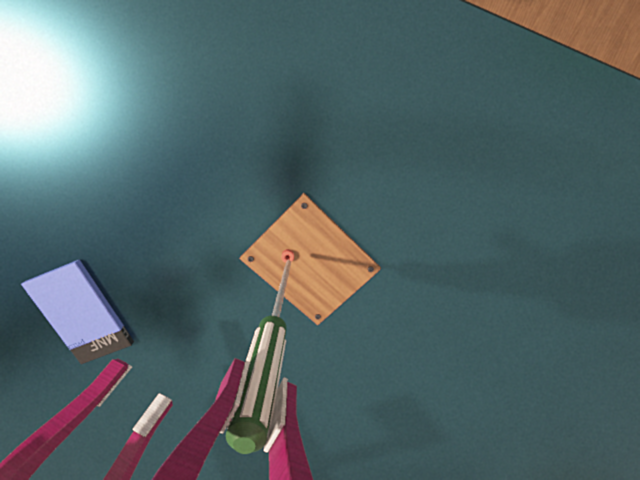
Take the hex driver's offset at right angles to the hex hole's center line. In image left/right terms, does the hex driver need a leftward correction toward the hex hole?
Yes

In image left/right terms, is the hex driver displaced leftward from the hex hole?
No

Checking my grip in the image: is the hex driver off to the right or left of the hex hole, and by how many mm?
Right, 1 mm

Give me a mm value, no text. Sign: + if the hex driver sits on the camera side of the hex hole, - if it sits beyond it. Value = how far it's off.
2

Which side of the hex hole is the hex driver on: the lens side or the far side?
the lens side

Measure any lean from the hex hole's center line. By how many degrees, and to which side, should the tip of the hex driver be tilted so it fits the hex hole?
3° to the left

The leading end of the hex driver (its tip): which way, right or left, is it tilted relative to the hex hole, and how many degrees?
Right, 3°

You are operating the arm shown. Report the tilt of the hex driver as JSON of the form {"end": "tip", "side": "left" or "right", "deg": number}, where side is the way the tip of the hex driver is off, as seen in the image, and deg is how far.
{"end": "tip", "side": "right", "deg": 3}
